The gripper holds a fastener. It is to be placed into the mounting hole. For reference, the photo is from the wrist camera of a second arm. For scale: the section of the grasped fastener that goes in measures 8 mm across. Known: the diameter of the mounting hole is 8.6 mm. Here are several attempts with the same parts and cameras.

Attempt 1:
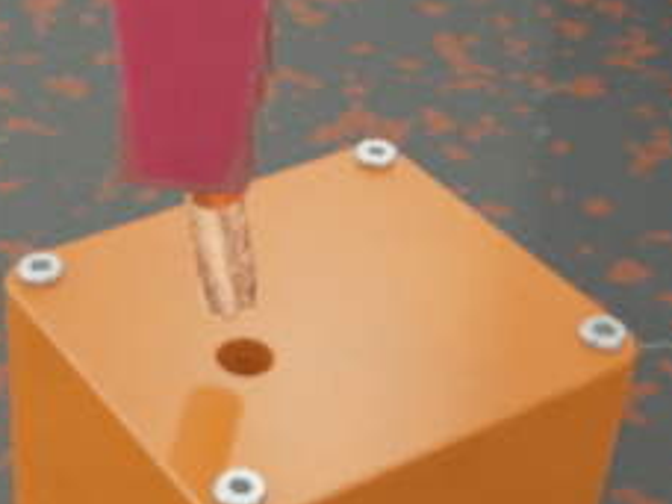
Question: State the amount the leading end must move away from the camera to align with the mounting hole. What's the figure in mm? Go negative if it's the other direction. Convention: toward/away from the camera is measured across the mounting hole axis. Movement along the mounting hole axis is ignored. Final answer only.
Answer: -1.6
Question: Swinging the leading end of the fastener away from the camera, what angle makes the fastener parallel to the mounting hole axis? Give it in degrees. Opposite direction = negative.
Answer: -17.1

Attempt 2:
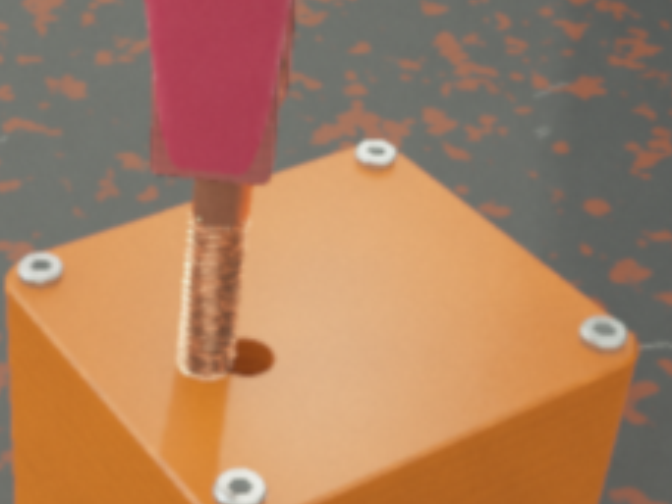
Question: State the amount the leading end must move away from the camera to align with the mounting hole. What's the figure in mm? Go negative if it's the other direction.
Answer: +2.9
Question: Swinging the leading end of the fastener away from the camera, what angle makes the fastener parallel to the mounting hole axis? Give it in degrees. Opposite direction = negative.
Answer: +5.1

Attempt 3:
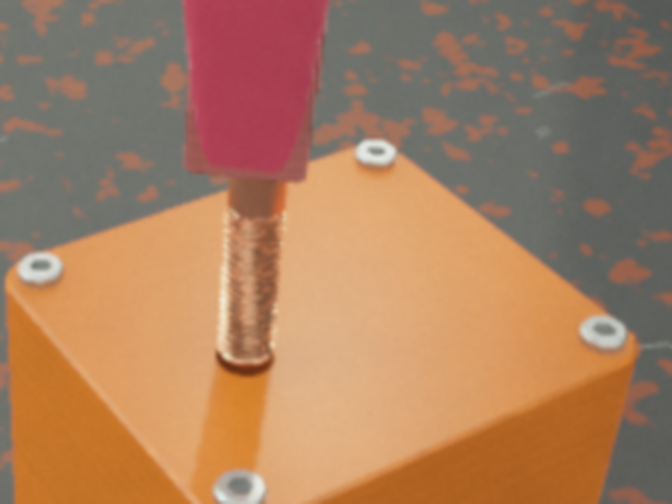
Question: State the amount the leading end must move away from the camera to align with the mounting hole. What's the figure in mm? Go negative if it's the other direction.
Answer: 0.0
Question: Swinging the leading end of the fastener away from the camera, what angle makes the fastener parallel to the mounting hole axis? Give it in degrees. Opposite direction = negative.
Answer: 0.0

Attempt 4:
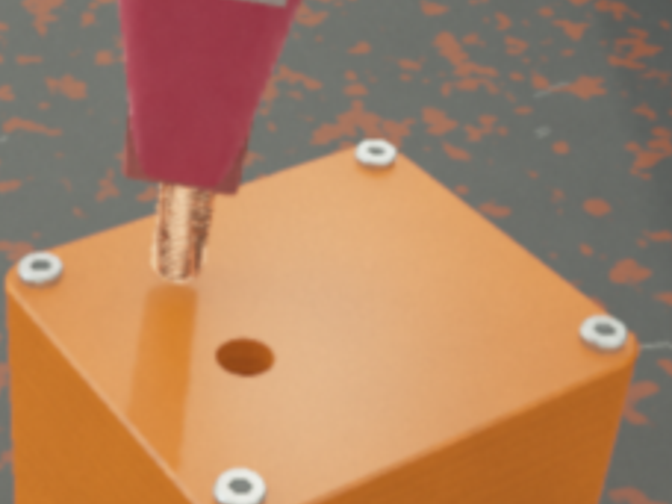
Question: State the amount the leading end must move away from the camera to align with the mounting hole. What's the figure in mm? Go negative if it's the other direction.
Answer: -17.2
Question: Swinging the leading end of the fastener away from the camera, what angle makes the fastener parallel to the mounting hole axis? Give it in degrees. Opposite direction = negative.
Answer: -19.9

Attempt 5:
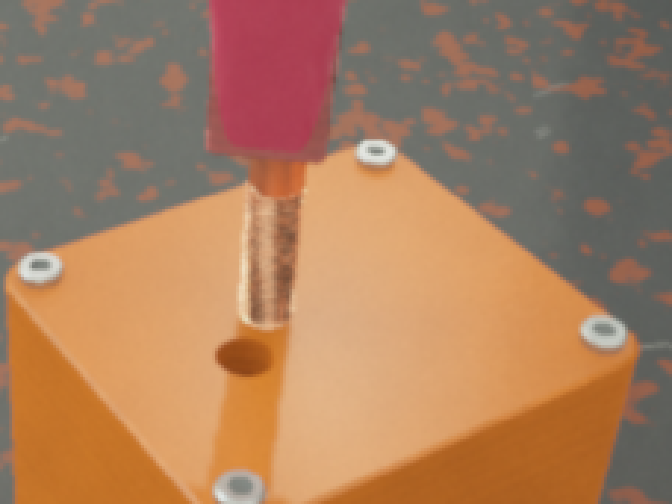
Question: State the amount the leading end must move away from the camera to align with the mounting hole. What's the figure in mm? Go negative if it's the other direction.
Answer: -9.1
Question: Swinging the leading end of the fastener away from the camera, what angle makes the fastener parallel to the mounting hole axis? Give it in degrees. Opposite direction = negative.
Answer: -5.4

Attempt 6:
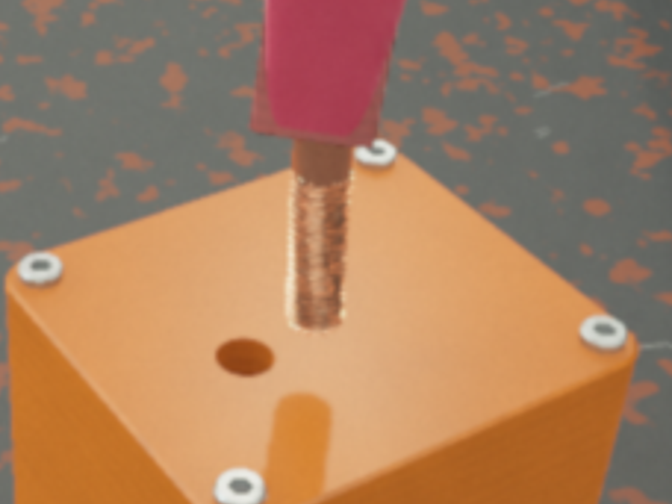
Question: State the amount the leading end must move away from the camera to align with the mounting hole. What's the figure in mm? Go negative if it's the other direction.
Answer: +0.3
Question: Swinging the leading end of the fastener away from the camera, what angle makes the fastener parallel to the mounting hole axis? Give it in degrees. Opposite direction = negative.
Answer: -0.7

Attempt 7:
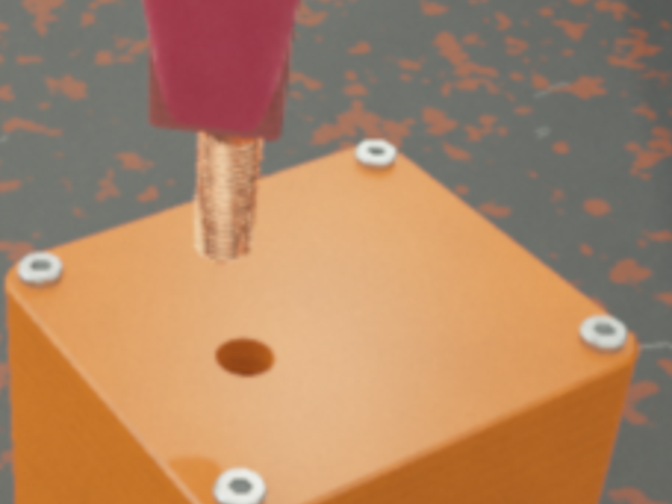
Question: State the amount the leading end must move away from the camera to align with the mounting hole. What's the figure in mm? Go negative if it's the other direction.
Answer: 0.0
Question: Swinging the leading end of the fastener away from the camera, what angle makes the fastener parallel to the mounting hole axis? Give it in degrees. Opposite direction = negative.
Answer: -16.9

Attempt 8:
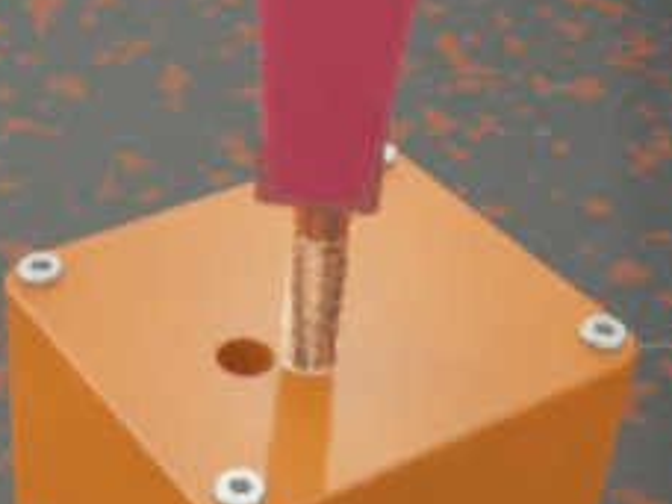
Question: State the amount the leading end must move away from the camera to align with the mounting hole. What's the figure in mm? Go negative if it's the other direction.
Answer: +1.0
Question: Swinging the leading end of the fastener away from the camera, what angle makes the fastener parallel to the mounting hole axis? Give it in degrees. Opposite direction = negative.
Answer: -6.0
